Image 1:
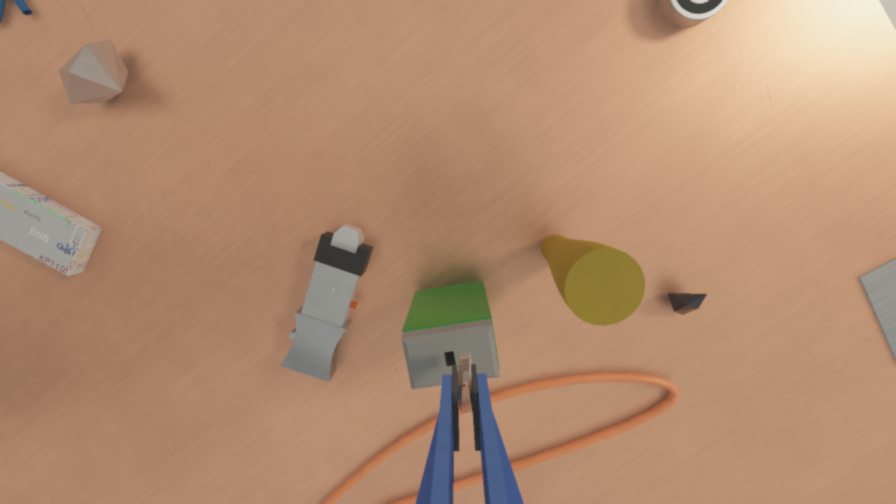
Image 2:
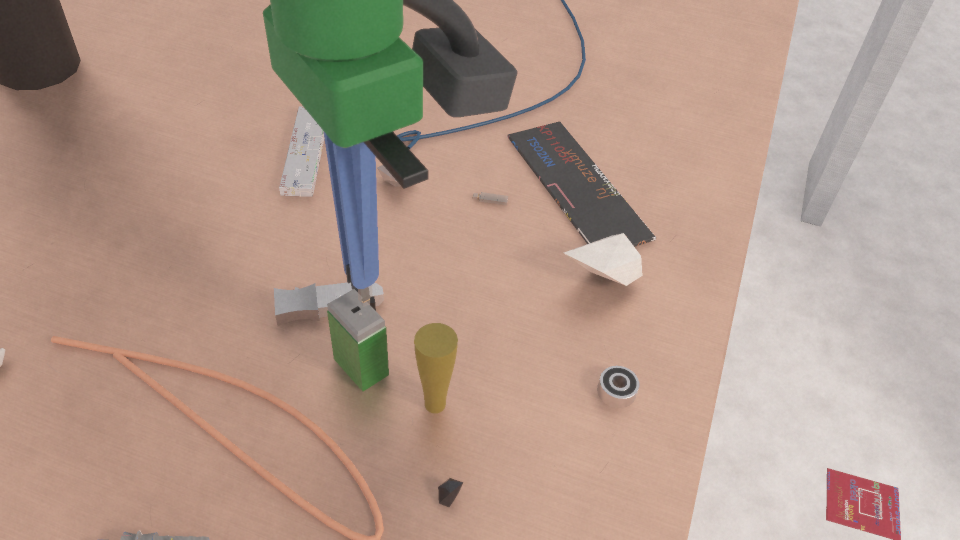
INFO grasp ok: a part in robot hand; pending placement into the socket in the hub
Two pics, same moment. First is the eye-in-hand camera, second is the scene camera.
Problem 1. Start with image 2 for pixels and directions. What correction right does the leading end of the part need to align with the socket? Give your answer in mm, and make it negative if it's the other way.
-6.2
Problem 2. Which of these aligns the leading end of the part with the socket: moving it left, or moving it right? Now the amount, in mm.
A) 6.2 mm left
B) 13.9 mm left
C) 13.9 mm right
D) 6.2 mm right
A
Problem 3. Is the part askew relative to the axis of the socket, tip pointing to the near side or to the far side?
Near side
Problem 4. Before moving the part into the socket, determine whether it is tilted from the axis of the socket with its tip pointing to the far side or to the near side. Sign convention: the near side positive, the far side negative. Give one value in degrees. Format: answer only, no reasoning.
4
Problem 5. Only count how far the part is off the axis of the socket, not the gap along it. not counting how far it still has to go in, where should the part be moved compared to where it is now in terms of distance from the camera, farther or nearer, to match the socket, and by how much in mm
farther, 3.8 mm
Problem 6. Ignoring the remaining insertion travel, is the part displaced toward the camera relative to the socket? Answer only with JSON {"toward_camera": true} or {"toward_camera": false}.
{"toward_camera": true}
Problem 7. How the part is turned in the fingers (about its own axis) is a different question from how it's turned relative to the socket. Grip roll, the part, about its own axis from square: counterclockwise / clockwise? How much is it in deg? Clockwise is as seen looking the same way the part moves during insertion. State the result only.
Counterclockwise, 6 degrees
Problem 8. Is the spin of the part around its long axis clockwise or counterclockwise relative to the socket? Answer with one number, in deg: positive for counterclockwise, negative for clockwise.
-1
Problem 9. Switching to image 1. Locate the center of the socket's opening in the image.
(449, 358)
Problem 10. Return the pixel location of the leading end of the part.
(467, 358)
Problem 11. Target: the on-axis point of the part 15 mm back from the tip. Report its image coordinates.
(465, 377)
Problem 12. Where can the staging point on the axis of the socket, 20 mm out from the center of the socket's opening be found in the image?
(448, 387)
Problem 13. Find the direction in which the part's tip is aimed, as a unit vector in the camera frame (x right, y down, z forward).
[0.07, -0.14, 0.99]
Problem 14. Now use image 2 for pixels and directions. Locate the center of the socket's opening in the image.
(355, 309)
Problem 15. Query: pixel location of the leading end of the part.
(365, 304)
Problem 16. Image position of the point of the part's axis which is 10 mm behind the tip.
(365, 292)
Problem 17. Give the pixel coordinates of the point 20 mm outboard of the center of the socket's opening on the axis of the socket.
(353, 288)
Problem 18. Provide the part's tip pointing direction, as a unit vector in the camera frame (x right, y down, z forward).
[-0.07, 0.72, 0.69]
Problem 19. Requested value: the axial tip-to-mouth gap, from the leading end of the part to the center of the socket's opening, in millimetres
8.5 mm
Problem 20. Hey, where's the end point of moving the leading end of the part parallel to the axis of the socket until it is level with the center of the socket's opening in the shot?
(366, 313)
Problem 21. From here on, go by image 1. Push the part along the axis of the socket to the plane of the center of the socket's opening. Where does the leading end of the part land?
(466, 347)
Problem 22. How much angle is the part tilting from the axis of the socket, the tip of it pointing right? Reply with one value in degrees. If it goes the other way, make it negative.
3
